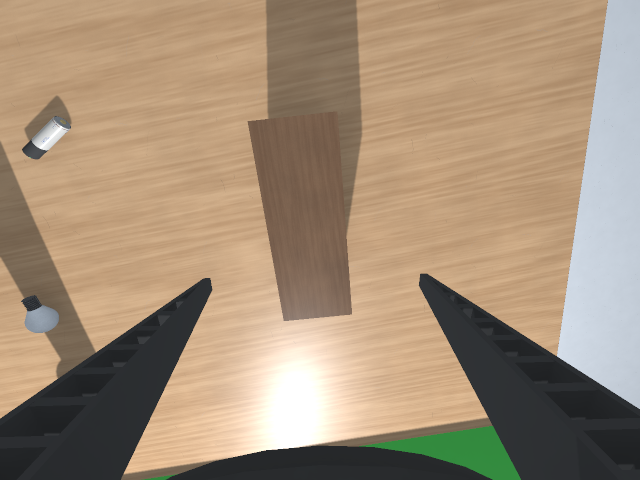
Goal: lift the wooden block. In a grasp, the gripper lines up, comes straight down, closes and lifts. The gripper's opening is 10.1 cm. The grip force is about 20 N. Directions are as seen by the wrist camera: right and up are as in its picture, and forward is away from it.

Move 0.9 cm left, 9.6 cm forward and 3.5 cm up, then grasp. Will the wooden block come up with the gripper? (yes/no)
yes

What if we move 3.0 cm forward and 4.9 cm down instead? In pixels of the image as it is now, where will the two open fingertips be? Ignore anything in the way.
(230, 359) and (402, 354)

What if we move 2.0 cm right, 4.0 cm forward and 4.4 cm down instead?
(268, 345) and (429, 341)

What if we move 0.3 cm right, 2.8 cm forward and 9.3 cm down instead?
(233, 437) and (407, 432)

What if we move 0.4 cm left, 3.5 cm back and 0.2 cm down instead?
(163, 305) and (440, 298)

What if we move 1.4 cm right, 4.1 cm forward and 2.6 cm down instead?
(257, 315) and (418, 311)

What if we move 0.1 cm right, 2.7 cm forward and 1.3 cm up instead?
(231, 254) and (405, 251)

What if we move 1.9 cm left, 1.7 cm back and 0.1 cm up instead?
(152, 287) and (389, 282)

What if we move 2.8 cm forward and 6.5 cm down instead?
(229, 387) and (402, 382)
